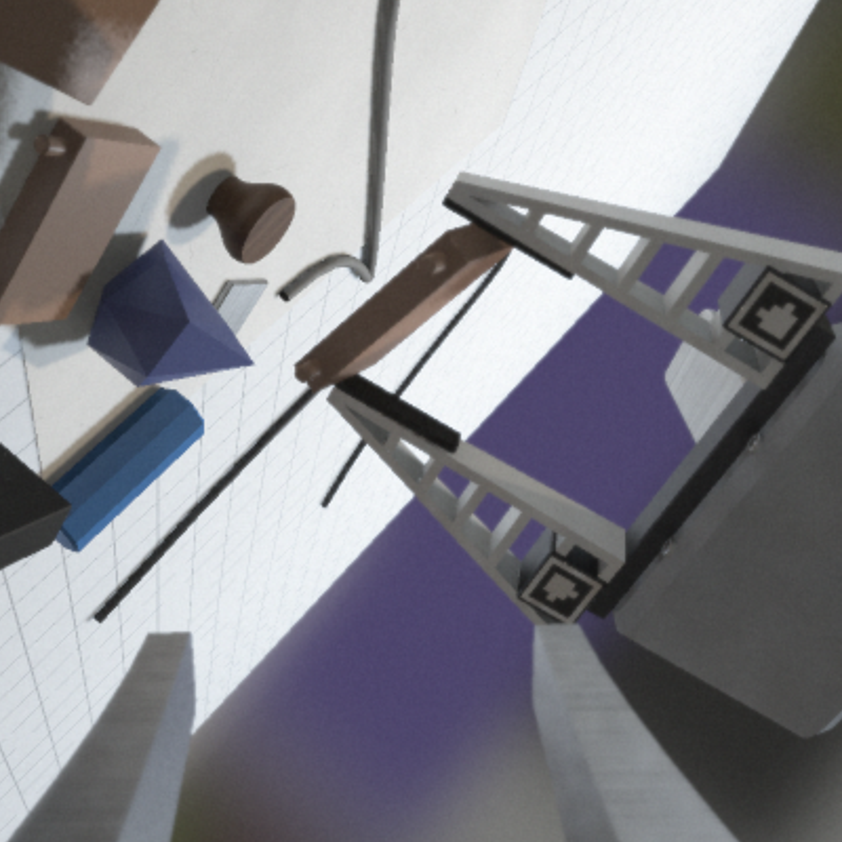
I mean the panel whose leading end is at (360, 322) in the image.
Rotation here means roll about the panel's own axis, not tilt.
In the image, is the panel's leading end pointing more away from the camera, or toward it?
toward
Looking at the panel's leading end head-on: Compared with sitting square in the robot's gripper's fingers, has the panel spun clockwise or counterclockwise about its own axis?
clockwise
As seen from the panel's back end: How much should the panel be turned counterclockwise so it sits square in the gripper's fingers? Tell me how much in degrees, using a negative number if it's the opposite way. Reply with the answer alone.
-17
